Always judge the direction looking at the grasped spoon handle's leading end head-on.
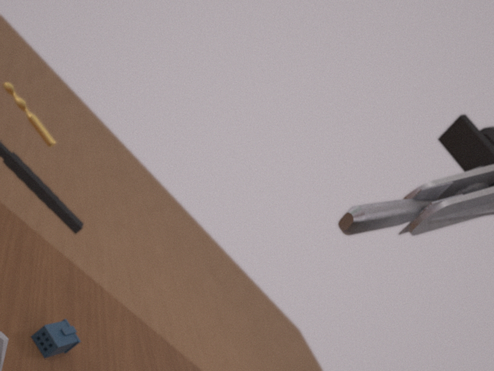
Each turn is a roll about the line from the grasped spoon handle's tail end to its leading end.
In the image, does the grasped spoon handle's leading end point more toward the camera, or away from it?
Toward
